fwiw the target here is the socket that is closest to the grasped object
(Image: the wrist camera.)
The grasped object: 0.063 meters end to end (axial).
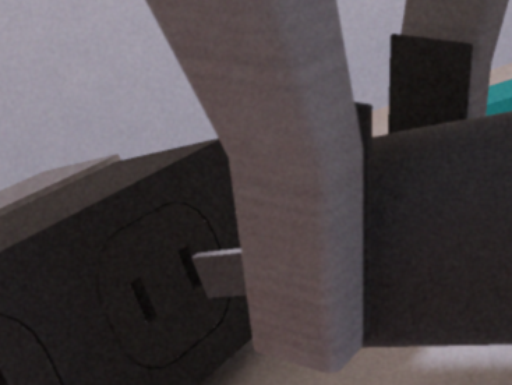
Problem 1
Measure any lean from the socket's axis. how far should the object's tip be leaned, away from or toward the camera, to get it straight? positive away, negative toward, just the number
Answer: -2°

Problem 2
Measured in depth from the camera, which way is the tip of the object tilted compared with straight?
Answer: Away from the camera

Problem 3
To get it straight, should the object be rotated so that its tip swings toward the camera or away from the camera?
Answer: Toward the camera

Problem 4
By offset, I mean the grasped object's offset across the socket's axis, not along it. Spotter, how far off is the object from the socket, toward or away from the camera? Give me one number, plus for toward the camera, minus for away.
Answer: +9 mm

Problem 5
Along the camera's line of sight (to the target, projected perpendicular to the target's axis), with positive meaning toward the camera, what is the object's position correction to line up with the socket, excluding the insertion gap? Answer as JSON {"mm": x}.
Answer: {"mm": -9}

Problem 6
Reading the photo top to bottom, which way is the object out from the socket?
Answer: Toward the top

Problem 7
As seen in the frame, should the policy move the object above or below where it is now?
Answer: Below

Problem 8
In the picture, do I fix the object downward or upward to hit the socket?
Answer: Fix it downward in the picture.
